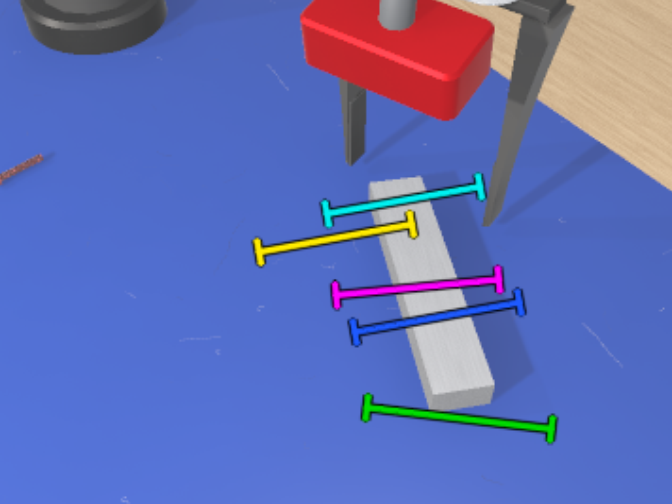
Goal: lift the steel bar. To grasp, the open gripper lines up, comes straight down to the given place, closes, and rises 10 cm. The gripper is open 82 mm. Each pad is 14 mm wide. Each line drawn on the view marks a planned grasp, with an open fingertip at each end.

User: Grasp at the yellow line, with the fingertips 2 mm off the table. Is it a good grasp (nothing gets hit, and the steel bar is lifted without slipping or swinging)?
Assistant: No.
